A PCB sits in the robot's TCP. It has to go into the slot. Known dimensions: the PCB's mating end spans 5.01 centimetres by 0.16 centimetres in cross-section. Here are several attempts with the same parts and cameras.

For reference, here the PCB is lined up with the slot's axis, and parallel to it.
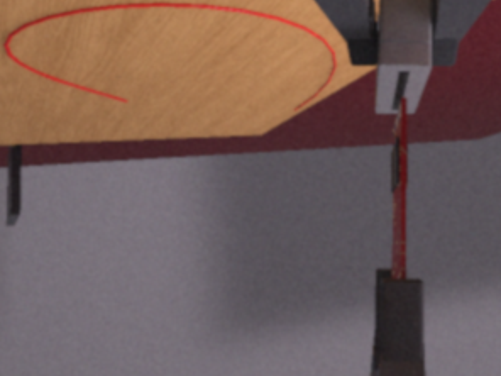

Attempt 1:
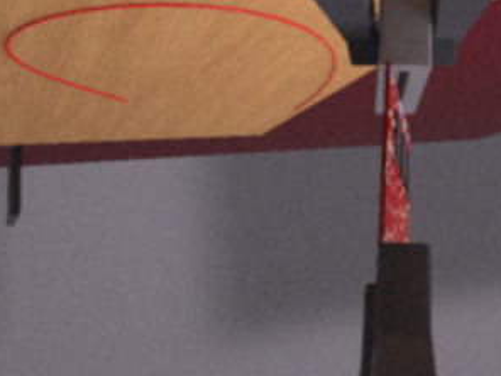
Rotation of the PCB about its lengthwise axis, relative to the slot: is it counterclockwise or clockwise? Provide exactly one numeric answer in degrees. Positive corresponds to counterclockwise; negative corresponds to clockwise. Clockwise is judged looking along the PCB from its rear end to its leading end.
10

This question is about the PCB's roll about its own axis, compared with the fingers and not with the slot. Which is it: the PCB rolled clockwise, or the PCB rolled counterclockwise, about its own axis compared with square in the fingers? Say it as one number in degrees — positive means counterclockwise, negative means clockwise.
14

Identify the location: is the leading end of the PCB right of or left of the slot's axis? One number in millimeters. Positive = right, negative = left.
-0.2
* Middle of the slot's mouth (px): (399, 93)
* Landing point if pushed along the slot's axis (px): (398, 79)
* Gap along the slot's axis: 7.8 mm

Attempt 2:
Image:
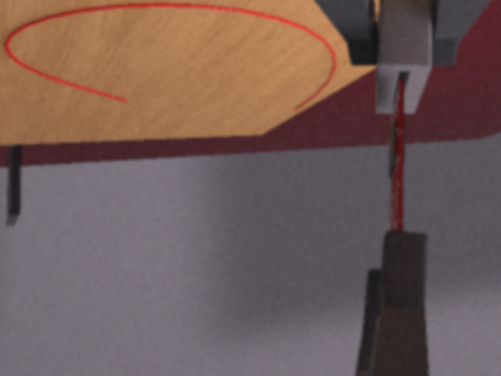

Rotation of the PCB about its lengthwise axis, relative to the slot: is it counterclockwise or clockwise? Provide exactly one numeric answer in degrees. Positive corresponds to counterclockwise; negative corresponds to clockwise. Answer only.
0

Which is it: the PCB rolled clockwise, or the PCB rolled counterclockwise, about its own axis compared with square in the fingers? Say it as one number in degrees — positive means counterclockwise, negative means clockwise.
4

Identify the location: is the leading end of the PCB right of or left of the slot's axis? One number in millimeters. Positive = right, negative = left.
-0.8
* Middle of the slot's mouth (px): (399, 93)
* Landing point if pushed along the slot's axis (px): (397, 93)
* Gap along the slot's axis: 2.5 mm

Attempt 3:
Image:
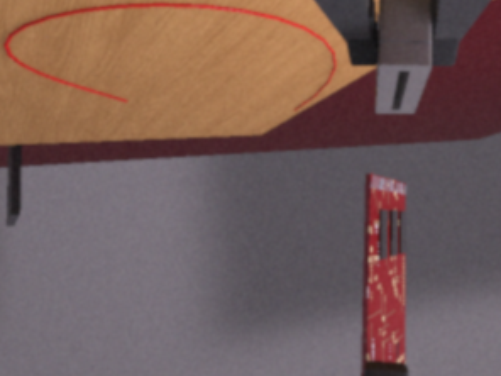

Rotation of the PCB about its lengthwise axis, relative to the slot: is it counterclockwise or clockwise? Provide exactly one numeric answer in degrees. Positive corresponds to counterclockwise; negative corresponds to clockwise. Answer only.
16

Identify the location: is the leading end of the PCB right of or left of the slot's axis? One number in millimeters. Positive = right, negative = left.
-3.5
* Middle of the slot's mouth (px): (399, 93)
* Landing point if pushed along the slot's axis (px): (389, 92)
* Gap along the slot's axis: 29.4 mm

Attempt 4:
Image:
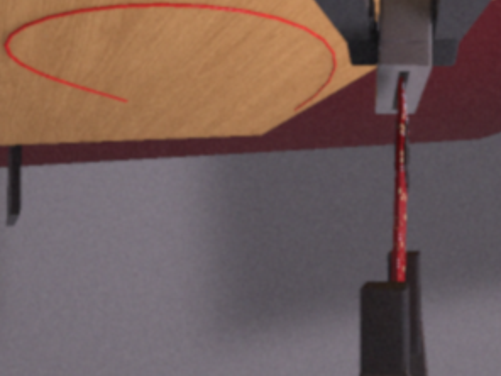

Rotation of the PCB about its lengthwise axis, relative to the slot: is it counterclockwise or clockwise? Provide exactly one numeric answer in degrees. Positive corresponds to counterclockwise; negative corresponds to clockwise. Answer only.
6

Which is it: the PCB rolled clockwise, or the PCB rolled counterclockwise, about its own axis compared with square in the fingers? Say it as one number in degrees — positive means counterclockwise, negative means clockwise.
-2

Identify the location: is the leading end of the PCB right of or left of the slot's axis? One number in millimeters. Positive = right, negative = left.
1.6
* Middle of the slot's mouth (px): (399, 93)
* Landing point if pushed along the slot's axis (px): (404, 91)
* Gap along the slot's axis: 5.5 mm

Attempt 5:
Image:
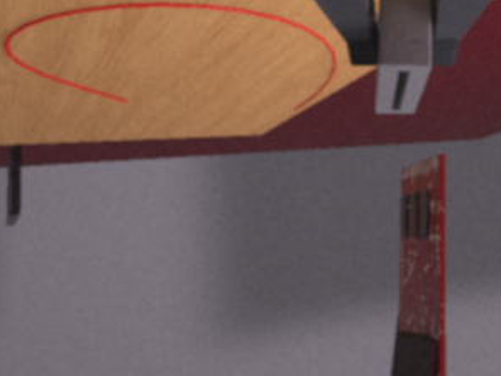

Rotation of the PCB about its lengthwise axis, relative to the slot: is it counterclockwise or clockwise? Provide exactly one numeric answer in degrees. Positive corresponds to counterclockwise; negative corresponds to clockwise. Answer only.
-10

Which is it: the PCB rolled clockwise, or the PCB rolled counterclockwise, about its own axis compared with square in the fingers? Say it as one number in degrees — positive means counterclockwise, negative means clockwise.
-13

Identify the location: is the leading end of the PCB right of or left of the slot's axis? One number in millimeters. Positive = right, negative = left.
7.2
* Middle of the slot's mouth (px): (399, 93)
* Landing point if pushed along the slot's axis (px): (420, 94)
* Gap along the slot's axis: 23.6 mm

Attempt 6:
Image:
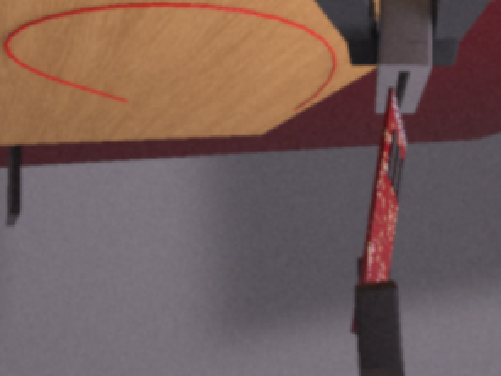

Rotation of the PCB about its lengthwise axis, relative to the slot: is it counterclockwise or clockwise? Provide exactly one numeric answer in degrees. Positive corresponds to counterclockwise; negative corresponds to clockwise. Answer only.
9

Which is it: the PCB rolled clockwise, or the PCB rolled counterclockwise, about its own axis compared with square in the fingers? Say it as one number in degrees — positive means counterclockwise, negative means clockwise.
11

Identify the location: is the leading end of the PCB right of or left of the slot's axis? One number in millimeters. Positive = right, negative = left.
-0.3
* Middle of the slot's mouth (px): (399, 93)
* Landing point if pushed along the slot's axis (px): (398, 96)
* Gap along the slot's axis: 7.8 mm

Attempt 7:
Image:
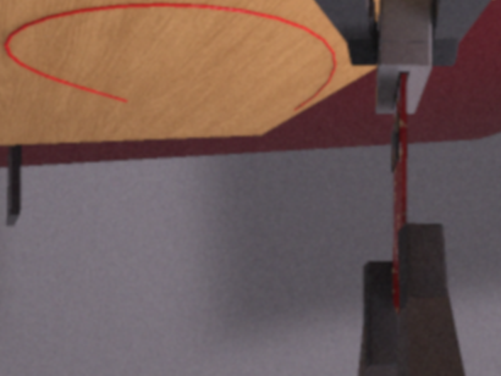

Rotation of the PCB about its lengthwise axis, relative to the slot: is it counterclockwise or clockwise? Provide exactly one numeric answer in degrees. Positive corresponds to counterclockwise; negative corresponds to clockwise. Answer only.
0

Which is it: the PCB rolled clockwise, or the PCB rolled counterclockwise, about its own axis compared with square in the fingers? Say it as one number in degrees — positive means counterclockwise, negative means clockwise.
10

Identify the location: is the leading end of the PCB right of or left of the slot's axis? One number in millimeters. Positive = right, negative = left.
0.0
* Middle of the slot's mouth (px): (399, 93)
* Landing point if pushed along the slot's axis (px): (399, 93)
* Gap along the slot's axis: 0.4 mm
